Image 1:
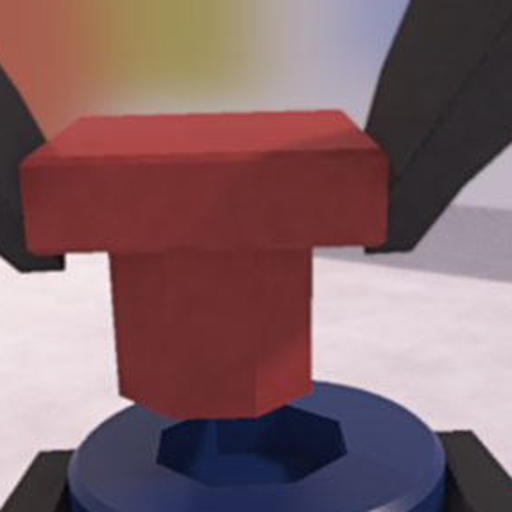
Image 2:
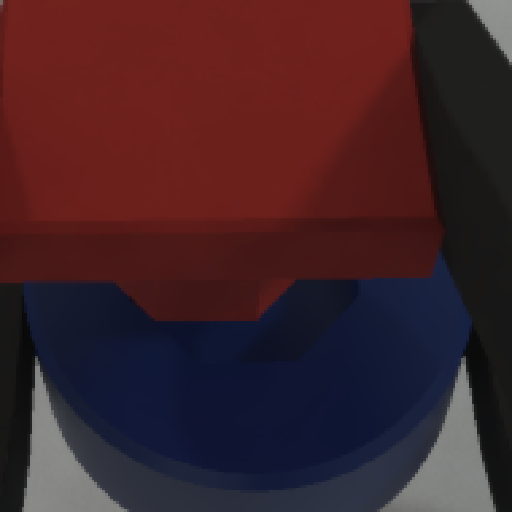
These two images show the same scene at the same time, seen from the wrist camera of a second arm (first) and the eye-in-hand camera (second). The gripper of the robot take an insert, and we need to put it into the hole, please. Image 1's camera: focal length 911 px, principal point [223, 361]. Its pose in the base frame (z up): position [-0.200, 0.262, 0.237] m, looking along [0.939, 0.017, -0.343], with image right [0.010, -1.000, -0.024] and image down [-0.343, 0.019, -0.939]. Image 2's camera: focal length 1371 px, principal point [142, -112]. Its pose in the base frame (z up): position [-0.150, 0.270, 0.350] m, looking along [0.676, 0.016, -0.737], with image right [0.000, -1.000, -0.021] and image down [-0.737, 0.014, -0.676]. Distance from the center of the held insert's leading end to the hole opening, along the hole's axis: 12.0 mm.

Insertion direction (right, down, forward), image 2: [0.06, 0.67, 0.74]
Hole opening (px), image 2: [242, 253]
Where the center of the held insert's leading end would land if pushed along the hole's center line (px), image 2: [204, 251]
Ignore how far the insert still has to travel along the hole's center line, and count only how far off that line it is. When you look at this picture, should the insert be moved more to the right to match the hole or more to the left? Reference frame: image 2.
right
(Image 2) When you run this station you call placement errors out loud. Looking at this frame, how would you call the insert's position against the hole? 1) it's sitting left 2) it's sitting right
1
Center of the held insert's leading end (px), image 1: [215, 378]
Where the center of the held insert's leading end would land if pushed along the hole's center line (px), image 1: [219, 441]
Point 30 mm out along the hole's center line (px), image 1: [242, 275]
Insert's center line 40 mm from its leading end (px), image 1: [207, 140]
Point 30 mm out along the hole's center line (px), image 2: [242, 141]
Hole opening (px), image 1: [250, 441]
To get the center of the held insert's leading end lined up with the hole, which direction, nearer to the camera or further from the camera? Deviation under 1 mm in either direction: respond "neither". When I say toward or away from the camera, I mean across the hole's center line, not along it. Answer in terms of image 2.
neither
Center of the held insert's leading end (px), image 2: [202, 209]
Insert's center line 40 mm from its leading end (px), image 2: [205, 44]
